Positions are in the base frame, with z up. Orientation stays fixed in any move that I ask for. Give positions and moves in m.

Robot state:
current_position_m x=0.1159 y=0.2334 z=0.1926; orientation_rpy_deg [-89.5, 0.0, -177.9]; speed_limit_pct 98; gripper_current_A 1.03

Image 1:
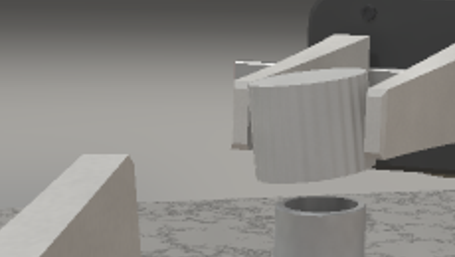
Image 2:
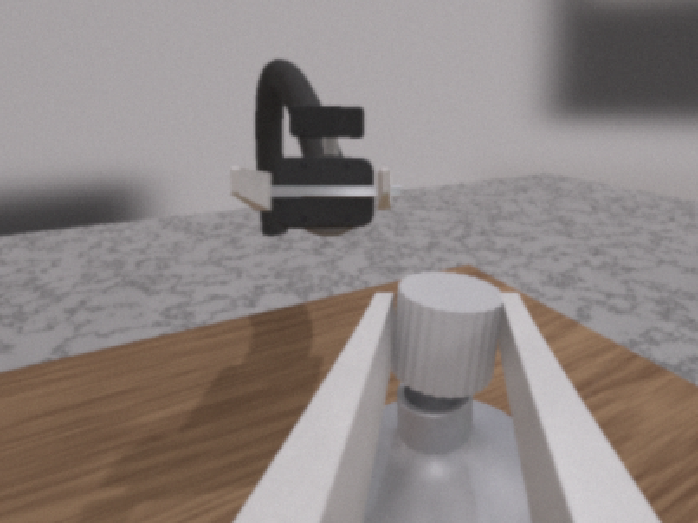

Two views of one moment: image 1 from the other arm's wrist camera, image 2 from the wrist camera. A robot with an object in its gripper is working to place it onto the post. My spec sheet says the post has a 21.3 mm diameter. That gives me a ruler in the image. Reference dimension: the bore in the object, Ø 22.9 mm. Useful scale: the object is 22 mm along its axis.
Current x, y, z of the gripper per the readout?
x=0.1159 y=0.2334 z=0.1926
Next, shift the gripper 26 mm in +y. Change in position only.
x=0.0000 y=0.0260 z=0.0000
